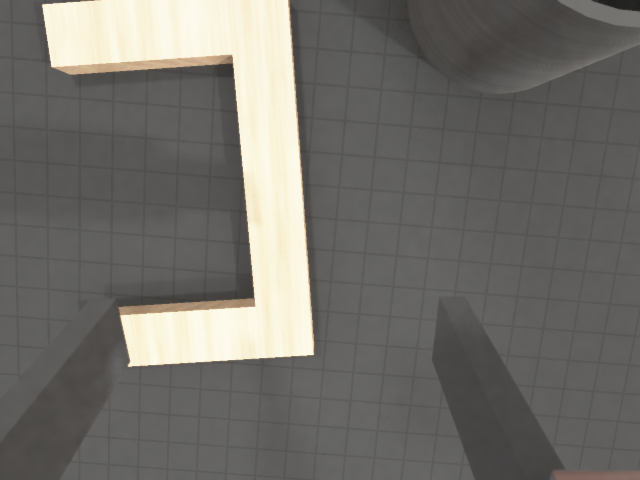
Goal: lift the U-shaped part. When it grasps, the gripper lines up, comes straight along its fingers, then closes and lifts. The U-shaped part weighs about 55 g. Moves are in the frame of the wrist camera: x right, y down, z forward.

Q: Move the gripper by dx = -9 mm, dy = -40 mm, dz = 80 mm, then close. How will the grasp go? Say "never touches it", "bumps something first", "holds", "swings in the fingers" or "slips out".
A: holds

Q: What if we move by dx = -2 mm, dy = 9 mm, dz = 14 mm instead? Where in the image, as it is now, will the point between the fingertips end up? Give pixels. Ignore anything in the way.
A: (277, 351)

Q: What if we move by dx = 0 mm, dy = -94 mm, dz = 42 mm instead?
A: (291, 20)

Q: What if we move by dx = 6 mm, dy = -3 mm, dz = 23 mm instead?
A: (306, 303)

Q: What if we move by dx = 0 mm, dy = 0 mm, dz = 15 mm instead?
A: (284, 317)
